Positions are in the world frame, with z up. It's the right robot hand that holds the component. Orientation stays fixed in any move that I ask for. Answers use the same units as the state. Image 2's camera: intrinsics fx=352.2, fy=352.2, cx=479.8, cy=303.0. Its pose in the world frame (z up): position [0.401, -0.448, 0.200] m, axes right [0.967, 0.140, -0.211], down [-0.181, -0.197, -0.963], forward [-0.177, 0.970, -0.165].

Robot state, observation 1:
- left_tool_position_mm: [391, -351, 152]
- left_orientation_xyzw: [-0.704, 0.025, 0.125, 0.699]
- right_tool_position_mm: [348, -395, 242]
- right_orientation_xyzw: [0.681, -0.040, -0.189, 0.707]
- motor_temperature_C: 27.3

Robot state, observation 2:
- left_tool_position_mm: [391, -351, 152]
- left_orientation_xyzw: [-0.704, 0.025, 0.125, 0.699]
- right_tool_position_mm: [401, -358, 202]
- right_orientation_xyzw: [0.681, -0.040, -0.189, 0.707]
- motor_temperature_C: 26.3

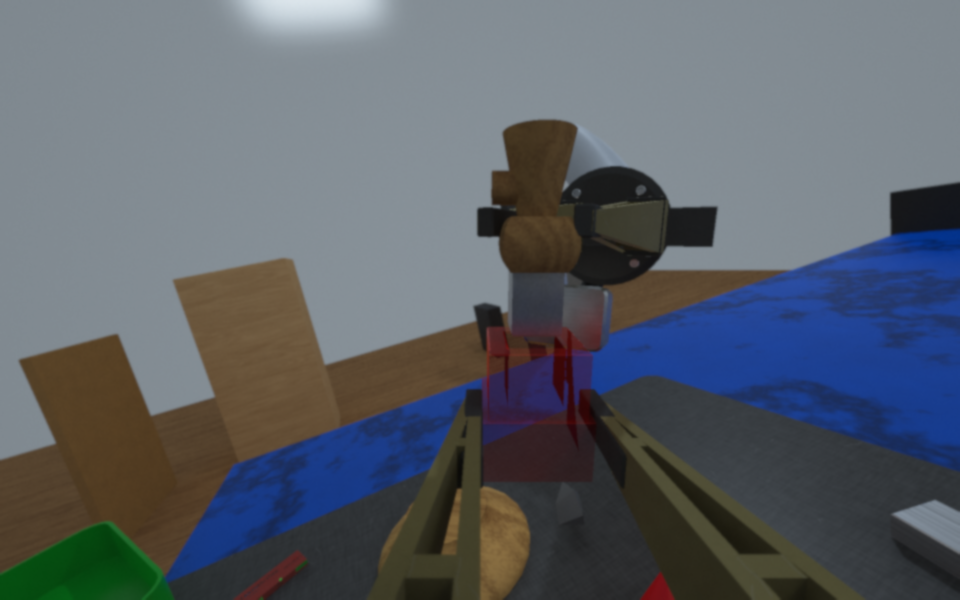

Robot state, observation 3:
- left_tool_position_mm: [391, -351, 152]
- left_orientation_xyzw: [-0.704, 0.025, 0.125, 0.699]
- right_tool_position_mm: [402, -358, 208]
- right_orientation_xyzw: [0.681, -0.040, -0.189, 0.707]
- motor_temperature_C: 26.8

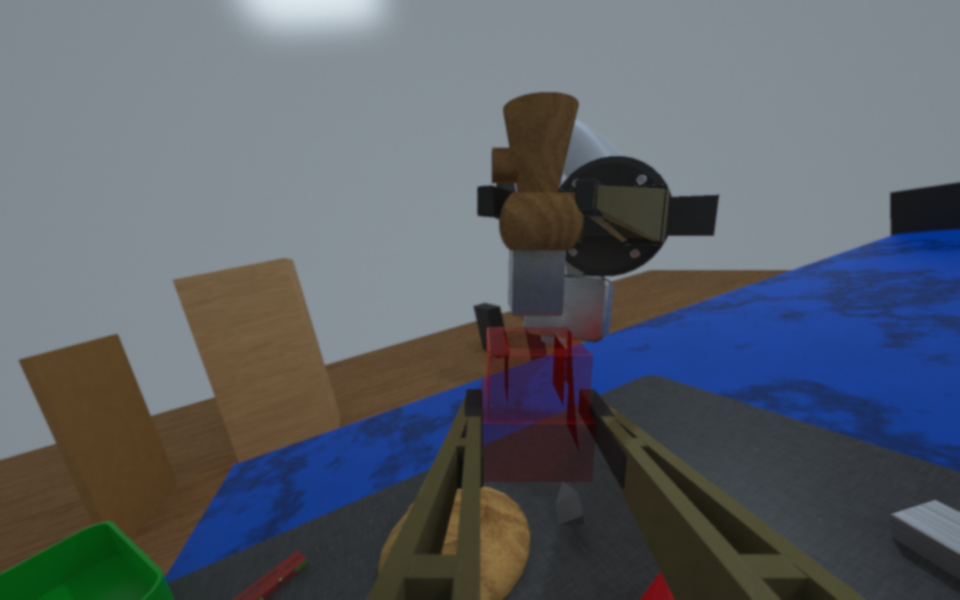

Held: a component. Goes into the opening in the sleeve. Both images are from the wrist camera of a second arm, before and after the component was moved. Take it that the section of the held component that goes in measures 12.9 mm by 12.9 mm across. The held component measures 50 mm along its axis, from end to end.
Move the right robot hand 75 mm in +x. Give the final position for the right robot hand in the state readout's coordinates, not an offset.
[477, -358, 208]
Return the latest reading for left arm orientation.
[-0.704, 0.025, 0.125, 0.699]
